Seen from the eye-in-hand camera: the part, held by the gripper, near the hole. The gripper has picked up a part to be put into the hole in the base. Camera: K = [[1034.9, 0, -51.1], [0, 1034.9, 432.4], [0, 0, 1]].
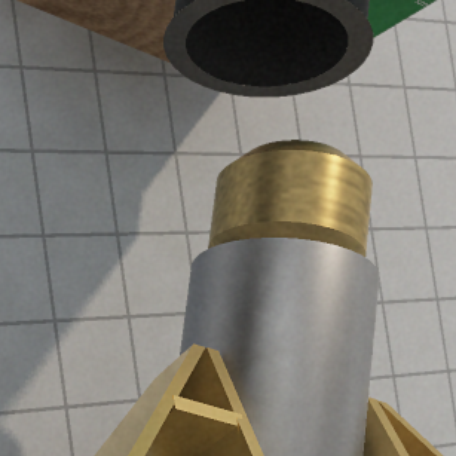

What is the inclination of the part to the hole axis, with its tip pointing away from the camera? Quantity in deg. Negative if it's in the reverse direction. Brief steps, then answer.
Tip at (294, 165)
30 mm back along its center line: (268, 404)
If it were straight, that would be at (268, 406)
The difference has a component of 1.1 px towards the camera
At about 2.08 px/mm, that's 1.1 / 2.08 = 0.5 mm
Its back end leans asin(0.5 / 30) = 1° that way, so its tip points away from the camera
Answer: 1

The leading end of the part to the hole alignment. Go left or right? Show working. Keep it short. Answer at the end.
Tip at (294, 165), hole at (265, 45)
Gap along the axis ≈ 11.9 mm
Pushed straight in, it lands at (304, 75)
Its miss has a component of 42.9 px right
Scale that way ≈ 8.69 px/mm
Offset = 42.9 / 8.69 = 4.9 mm
Answer: Left

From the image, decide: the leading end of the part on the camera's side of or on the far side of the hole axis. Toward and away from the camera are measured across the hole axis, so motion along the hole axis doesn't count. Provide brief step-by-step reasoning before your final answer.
Tip at (294, 165), hole at (265, 45)
Gap along the axis ≈ 11.9 mm
Pushed straight in, it lands at (304, 75)
Its miss has a component of 30.2 px away from the camera
Scale that way ≈ 4.6 px/mm
Offset = 30.2 / 4.6 = 6.6 mm
Answer: Far side

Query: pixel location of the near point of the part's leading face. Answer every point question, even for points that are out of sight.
(298, 139)

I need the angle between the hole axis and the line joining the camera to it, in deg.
58

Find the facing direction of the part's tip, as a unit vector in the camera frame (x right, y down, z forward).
[0.17, -0.97, 0.19]

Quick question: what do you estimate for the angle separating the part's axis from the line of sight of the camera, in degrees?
63

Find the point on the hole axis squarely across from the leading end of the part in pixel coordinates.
(254, 138)
